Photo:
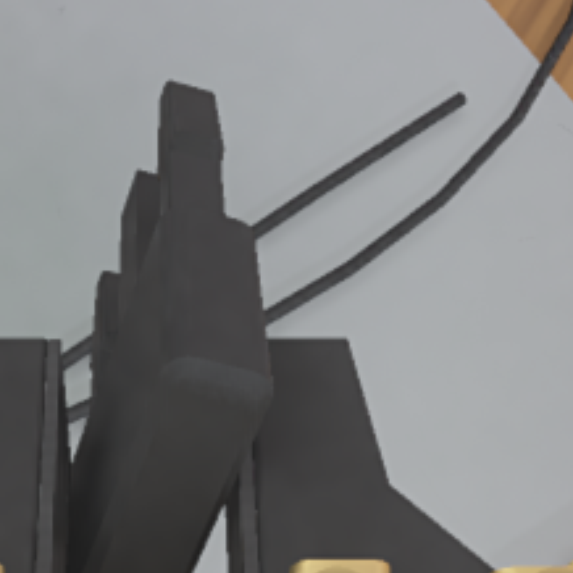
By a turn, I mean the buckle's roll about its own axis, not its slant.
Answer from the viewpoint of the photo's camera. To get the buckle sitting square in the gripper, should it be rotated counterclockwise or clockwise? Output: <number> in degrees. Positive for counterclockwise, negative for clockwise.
16.8
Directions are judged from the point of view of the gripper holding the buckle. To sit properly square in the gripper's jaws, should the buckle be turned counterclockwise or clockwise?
counterclockwise
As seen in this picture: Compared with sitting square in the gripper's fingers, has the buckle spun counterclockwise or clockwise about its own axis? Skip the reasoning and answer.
clockwise
